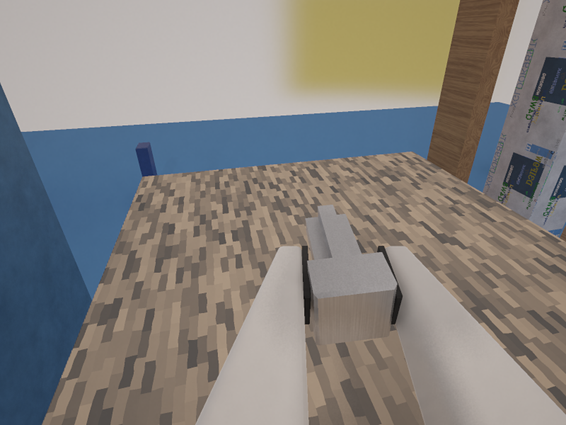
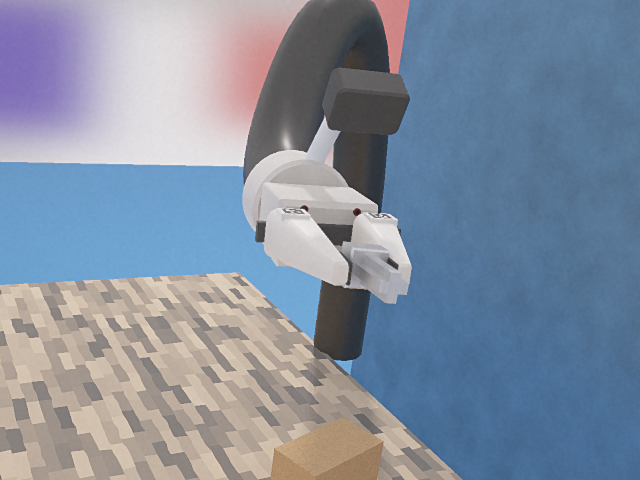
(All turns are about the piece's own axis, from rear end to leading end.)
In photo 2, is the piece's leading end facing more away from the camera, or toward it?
toward
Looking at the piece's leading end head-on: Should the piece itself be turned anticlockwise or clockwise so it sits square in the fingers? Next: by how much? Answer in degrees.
4° anticlockwise
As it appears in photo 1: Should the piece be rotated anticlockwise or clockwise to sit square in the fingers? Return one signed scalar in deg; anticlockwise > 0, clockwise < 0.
-4
